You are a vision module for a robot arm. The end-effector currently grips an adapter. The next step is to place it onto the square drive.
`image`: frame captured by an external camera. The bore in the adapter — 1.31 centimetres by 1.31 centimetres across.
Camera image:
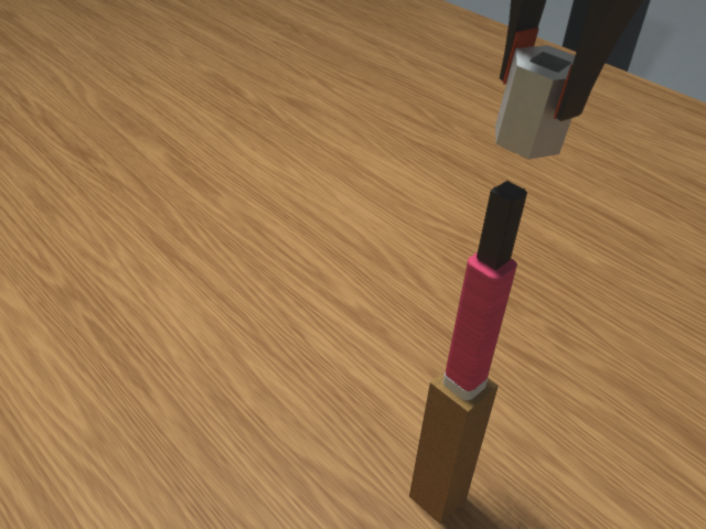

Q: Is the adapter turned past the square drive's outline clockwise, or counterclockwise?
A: counterclockwise

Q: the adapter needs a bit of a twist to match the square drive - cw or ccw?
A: cw

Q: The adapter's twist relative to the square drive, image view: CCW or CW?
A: CCW

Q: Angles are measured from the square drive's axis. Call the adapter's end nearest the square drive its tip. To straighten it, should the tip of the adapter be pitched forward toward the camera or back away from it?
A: The tip should be pitched forward toward the camera.

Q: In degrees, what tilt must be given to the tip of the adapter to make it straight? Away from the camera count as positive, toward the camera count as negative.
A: -2°

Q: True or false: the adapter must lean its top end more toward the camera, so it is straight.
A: False

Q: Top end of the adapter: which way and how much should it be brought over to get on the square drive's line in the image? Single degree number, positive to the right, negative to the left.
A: -3°

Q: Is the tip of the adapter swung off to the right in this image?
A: No.

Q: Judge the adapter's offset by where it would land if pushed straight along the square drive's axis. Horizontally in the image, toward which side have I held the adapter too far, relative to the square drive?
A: The right.

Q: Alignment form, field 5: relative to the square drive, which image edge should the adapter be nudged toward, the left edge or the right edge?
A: Left edge
